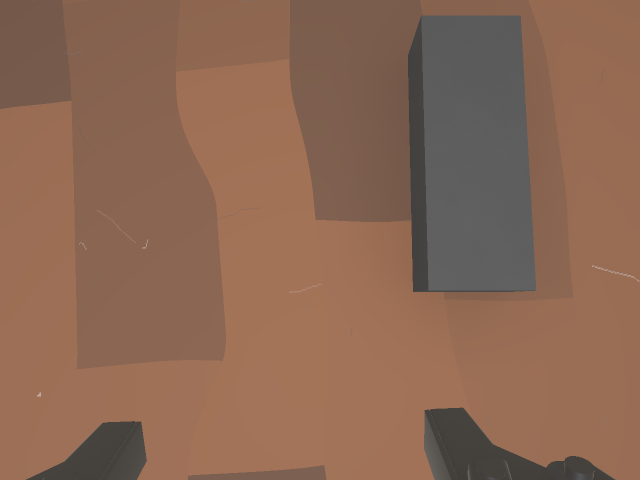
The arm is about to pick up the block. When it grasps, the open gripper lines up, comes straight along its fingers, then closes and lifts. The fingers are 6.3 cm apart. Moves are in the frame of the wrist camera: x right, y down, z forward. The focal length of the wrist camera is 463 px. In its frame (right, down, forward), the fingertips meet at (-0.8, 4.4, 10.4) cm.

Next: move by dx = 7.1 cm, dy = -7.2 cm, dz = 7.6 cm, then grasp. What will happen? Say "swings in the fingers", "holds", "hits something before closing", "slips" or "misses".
misses
